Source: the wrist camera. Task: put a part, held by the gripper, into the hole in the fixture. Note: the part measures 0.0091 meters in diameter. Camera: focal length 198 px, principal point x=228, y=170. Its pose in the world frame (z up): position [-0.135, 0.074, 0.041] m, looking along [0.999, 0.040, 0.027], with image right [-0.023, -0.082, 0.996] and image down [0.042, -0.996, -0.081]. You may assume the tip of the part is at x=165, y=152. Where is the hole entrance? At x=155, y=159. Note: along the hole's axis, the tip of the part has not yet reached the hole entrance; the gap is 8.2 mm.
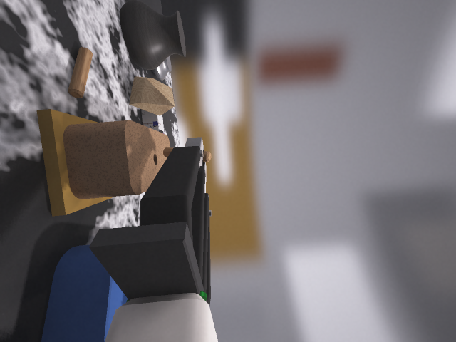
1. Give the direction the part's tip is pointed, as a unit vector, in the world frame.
[0.30, 0.21, -0.93]
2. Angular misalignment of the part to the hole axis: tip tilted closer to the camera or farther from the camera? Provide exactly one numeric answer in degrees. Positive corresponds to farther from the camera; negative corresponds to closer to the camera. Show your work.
If it were straight, the part would be seen about 74° from end-on
It's seen about 56° from end-on
Its rear end leans 74 - 56 = 18° closer to the camera, so its tip points farther from the camera
So: 18
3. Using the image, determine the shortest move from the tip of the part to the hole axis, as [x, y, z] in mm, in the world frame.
[-2.3, -6.1, 0.0]
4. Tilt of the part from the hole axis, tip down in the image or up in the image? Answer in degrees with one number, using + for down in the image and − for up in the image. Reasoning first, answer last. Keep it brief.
Tip at x=165, y=152
30 mm back along its center line: x=194, y=155
If it were straight, that would be at x=197, y=149
The difference has a component of 5.4 px down in the image
At about 1.12 px/mm, that's 5.4 / 1.12 = 4.8 mm
Its rear end leans asin(4.8 / 30) = 9° that way, so its tip points up in the image
So: -9
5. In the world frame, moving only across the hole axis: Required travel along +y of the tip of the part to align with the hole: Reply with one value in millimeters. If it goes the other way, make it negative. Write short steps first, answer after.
Move down in the image ≈ 5.7 mm, along [0.14, -0.99, 0.00]
Move farther from the camera ≈ -3.2 mm, along [0.99, 0.14, 0.00]
y: 5.7 × -0.99 + -3.2 × 0.14 = -6.1 mm
So: -6.1
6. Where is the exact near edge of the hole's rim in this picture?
x=153, y=159
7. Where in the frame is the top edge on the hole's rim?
x=155, y=153
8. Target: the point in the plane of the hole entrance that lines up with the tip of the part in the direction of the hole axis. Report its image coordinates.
x=156, y=152
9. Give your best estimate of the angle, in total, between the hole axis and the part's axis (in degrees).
21
